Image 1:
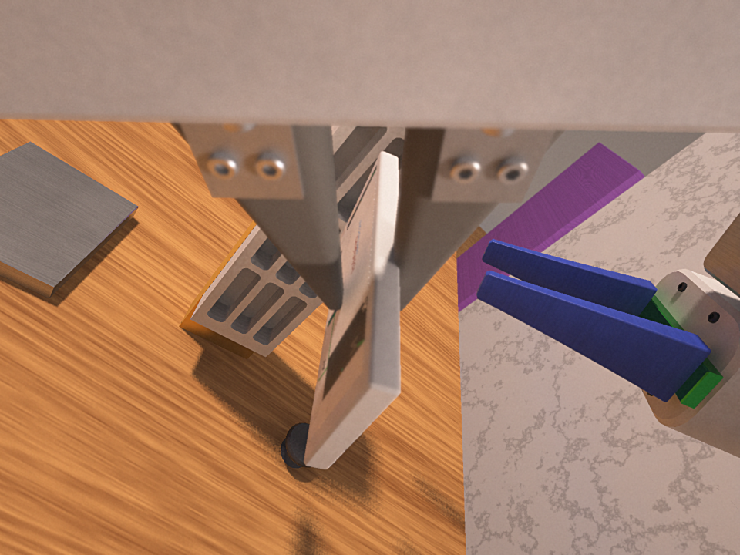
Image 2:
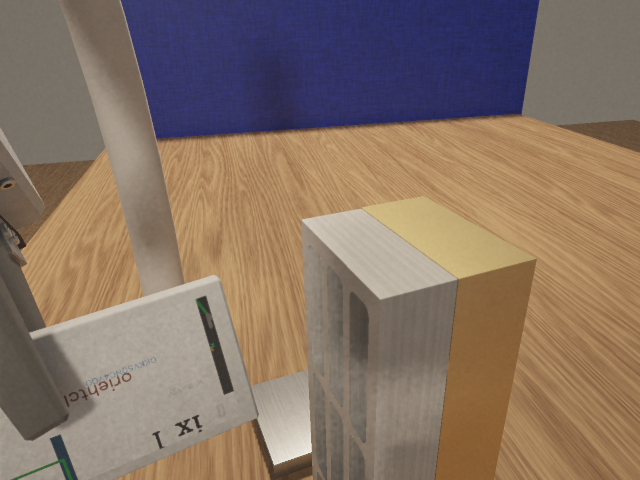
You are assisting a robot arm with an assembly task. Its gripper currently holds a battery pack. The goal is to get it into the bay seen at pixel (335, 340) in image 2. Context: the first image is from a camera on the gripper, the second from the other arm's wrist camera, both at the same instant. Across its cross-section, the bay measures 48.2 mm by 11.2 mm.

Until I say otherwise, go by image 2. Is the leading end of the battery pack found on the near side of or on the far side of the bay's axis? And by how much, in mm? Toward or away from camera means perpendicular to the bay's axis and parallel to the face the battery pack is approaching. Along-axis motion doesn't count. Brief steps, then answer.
Image 2: tip at (238, 346), bay at (335, 340)
Image 1: tip at (366, 201), bay at (371, 183)
Let g be the gap along the axis, d the offset away from image 2's camera, and s the offset downward in image 2
s ≈ -5.7 mm
In image 2 it looks 27.7 mm out along the axis: 0.95 g + 0.32 d + 0.01 s = 27.7
In image 1 it looks -1.4 mm across the axis (right is positive): -1.0 d + 0.02 s = -1.4
Solving: g = 28.8 mm, d = 1.3 mm
Answer: far side, 1.3 mm
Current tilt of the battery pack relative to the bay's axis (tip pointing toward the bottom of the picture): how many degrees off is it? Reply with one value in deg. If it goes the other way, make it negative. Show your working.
Tip at (238, 346)
50 mm back along its center line: (51, 416)
If it were straight, that would be at (46, 397)
The difference has a component of 19.3 px toward the bottom of the picture
At about 4.01 px/mm, that's 19.3 / 4.01 = 4.8 mm
Its tail end leans asin(4.8 / 50) = 6° that way, so its tip points toward the top of the picture
Answer: -6
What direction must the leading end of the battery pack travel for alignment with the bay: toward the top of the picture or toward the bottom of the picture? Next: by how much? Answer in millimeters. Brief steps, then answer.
Tip at (238, 346), bay at (335, 340)
Gap along the axis ≈ 28.8 mm
Pushed straight in, it lands at (329, 322)
Its miss has a component of 18.7 px toward the top of the picture
Scale that way ≈ 3.3 px/mm
Offset = 18.7 / 3.3 = 5.7 mm
Answer: down, 5.7 mm
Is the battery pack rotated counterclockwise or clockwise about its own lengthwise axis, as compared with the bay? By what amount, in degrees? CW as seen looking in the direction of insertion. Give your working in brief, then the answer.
Across its tip, its midline runs from (218, 277) to (256, 410)
Matched to the bay, that would run from (223, 285) to (251, 399)
So it's rolled about 17° counterclockwise
Answer: counterclockwise, 17°
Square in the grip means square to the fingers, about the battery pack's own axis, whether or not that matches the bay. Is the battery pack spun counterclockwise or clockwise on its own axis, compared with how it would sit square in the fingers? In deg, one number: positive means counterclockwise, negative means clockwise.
-22
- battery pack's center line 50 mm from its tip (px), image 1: (357, 294)
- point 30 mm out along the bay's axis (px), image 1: (369, 216)
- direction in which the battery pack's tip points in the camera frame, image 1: [0.05, -0.70, 0.71]
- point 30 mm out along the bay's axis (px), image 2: (239, 367)
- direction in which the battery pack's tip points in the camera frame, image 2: [0.90, -0.28, 0.33]
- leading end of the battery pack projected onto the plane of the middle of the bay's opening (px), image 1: (368, 171)
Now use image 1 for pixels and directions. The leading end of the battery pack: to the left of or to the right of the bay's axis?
left
